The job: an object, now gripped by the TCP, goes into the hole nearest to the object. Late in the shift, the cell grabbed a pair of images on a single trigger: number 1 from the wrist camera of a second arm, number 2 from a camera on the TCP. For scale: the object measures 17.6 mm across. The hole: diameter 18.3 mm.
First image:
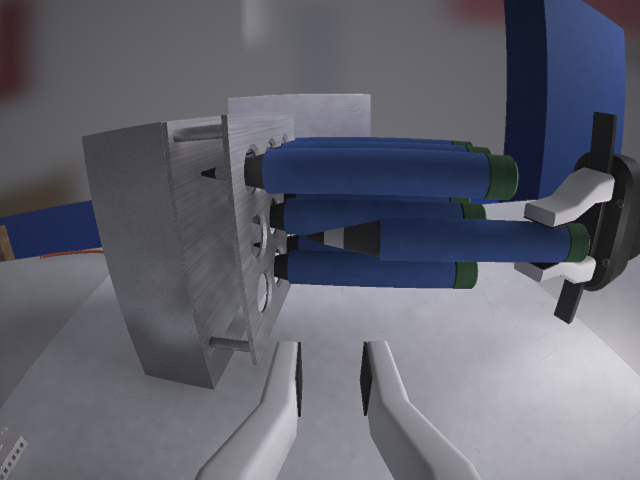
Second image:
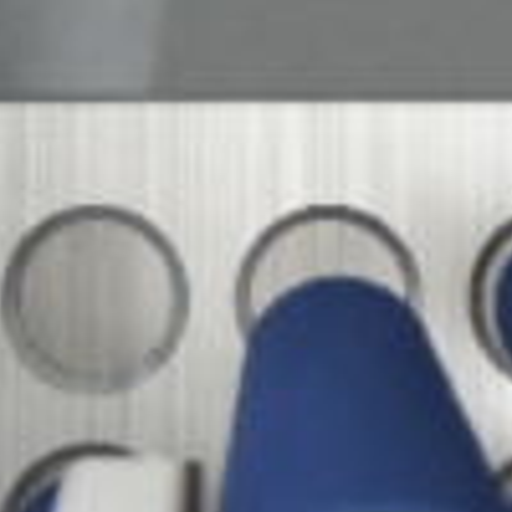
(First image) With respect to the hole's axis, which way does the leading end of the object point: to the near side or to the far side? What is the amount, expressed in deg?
0°
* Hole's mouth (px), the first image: (259, 236)
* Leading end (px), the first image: (306, 237)
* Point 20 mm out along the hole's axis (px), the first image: (306, 237)
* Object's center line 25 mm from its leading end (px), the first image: (368, 238)
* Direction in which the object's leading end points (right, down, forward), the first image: [-0.99, -0.02, 0.13]
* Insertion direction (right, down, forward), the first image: [-0.99, -0.03, 0.13]
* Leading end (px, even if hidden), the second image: (332, 324)
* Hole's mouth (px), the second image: (328, 299)
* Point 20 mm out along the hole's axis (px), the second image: (331, 324)
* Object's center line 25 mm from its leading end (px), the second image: (338, 365)
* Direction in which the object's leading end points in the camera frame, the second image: [-0.01, 0.09, 1.00]
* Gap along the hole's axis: 2.02 cm
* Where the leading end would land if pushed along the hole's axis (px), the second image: (329, 300)
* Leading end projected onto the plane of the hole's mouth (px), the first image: (259, 236)

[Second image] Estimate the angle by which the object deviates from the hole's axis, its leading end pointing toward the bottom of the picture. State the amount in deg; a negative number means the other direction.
0
